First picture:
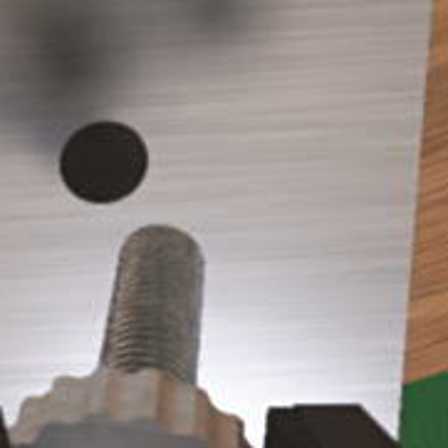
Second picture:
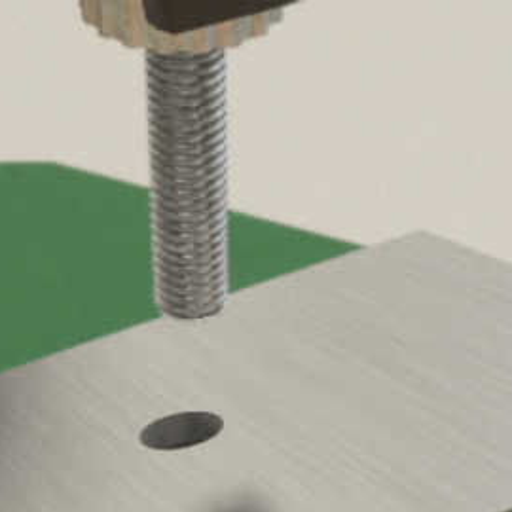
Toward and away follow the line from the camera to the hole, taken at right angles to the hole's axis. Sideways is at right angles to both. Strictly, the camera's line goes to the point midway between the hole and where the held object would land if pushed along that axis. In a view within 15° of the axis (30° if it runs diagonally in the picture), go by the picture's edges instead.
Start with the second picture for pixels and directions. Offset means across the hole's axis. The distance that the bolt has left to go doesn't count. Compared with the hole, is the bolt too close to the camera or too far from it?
Too far
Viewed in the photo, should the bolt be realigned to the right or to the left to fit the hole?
Left
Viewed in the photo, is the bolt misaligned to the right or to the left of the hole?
Right
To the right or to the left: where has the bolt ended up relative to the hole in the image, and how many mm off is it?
To the right, 4.6 mm
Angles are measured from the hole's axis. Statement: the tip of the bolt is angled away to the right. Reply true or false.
false
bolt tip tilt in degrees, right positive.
-7
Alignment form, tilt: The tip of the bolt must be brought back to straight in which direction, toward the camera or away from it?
The tip must be brought back 16° toward the camera.
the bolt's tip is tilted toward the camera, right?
no
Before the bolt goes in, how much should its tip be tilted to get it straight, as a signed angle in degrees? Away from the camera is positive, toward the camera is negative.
-16°
